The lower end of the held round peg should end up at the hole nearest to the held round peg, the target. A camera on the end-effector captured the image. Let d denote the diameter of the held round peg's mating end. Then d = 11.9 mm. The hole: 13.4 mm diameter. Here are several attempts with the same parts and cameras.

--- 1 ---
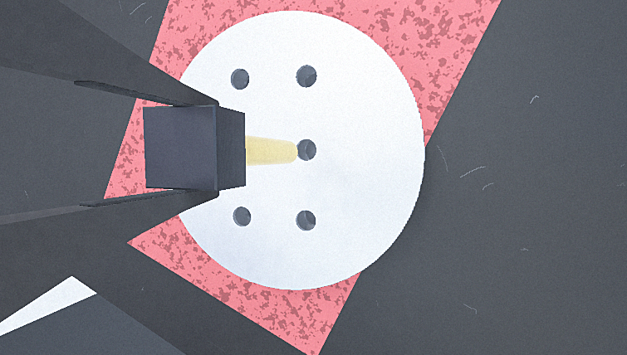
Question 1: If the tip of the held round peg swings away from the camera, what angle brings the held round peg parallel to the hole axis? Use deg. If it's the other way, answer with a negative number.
0
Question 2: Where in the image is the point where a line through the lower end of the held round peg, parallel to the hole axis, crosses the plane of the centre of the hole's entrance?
(307, 152)
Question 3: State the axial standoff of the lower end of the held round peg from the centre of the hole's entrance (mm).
29.7 mm

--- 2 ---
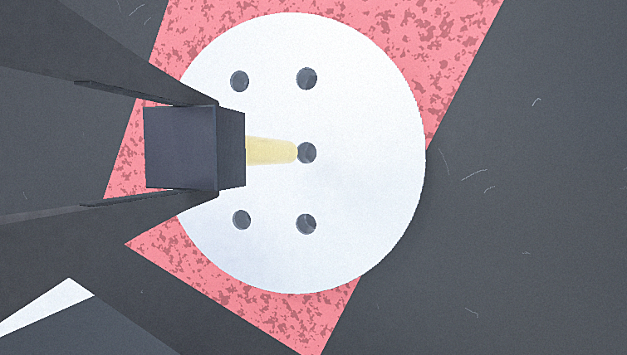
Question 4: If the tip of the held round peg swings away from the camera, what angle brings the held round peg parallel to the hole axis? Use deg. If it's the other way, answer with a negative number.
0
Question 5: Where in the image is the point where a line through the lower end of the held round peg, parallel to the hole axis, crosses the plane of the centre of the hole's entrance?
(306, 152)
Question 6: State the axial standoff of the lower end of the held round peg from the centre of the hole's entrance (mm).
28.1 mm

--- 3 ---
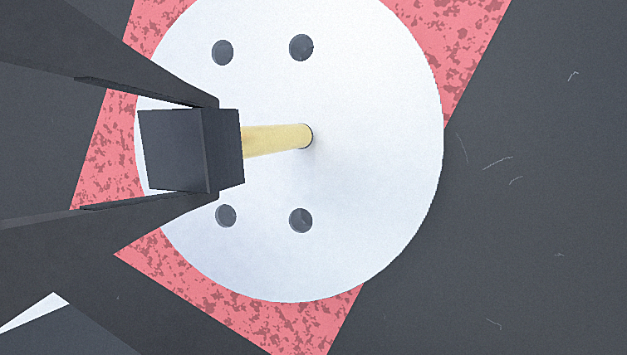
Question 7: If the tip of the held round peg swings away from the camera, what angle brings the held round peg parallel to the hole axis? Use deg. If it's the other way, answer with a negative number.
+7
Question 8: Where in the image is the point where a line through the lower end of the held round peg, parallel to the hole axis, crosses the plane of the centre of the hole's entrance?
(304, 135)
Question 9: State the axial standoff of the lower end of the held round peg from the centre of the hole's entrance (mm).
2.3 mm

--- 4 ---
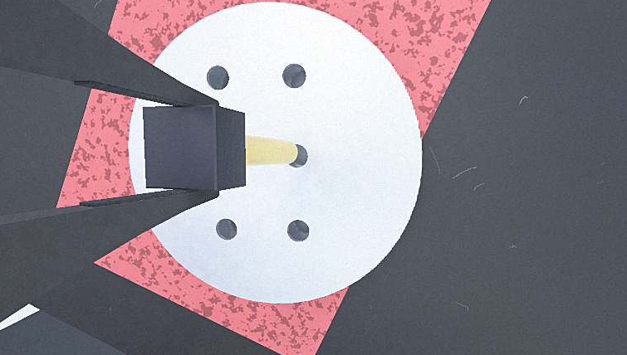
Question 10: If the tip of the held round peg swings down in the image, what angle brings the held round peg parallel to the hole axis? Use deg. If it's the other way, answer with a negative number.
-3
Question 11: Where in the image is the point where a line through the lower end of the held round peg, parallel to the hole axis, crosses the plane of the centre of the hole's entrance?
(295, 151)
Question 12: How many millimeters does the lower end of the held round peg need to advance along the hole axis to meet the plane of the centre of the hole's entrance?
Hard to tell from nearly end-on: probably 8 to 26 mm. A side view would settle it.

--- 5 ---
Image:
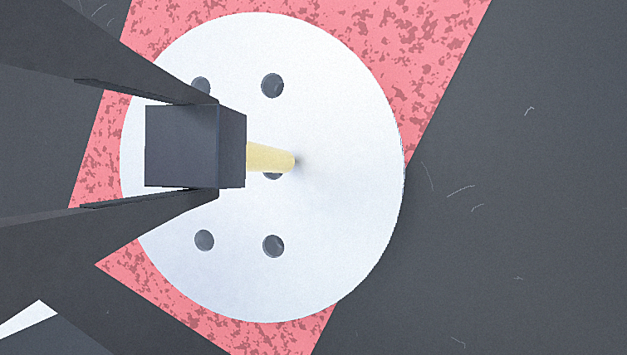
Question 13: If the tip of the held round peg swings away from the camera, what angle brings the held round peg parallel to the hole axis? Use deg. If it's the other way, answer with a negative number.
-2
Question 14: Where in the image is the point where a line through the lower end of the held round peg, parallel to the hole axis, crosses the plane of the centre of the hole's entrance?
(289, 161)
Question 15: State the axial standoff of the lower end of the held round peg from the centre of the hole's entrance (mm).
6.5 mm

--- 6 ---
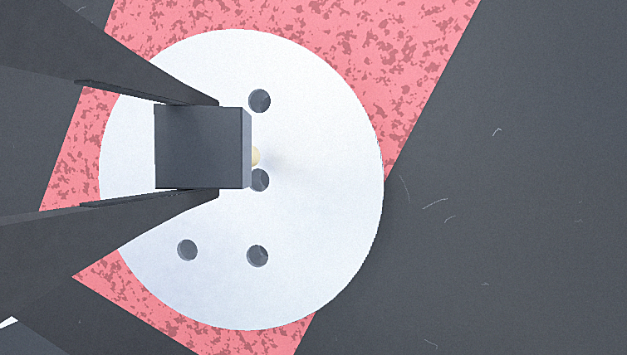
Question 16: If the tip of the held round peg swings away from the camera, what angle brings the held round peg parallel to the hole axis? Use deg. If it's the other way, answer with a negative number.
-16
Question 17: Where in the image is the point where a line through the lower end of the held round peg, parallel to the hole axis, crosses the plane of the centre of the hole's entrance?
(259, 156)
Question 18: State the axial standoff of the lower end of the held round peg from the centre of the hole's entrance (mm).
12.6 mm
